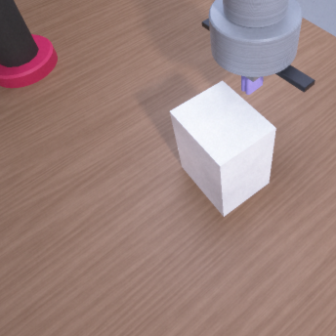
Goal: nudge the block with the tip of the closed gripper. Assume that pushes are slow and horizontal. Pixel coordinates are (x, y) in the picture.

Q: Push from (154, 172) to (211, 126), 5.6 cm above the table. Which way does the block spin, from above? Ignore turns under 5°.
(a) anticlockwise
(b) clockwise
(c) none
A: b

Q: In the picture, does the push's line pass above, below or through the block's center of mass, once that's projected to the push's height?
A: Above it

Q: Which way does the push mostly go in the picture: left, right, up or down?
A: right
